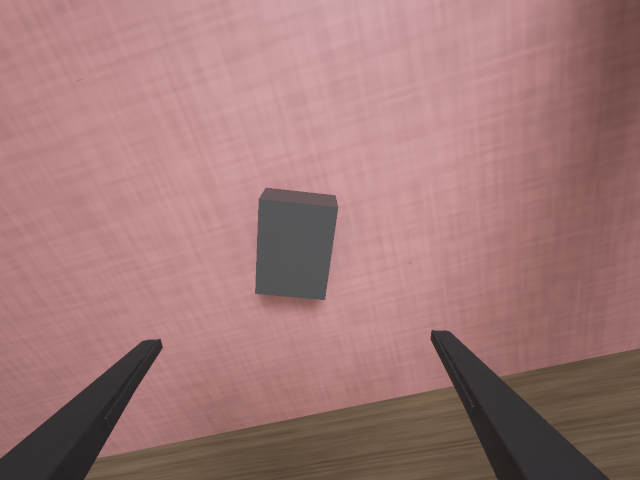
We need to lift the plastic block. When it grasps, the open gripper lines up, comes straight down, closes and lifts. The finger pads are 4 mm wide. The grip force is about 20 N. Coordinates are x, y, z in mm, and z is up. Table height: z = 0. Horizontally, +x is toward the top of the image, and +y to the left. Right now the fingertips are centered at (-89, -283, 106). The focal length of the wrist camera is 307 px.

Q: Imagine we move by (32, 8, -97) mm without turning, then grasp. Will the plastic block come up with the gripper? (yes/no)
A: no
